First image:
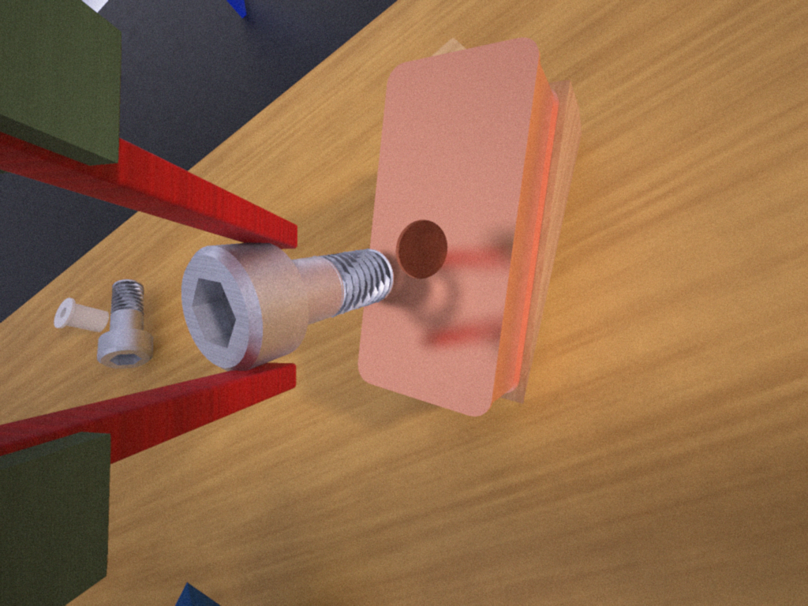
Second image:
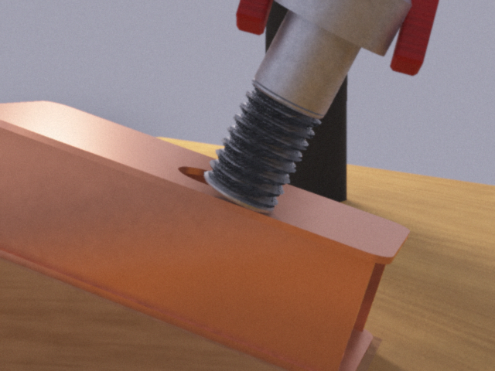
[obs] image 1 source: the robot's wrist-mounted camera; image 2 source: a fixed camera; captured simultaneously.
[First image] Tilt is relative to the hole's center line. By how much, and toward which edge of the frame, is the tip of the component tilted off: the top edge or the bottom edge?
10° toward the top edge

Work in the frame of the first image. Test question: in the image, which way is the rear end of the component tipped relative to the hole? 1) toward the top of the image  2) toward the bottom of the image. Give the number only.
2

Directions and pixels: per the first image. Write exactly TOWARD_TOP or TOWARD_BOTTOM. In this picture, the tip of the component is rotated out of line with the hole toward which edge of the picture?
TOWARD_TOP

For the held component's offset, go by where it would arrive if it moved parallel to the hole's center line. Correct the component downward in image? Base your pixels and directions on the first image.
No

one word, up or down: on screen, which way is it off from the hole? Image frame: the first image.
down

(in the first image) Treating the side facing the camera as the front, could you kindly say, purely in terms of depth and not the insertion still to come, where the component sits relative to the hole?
Behind it

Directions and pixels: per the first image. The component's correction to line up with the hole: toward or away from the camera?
Toward
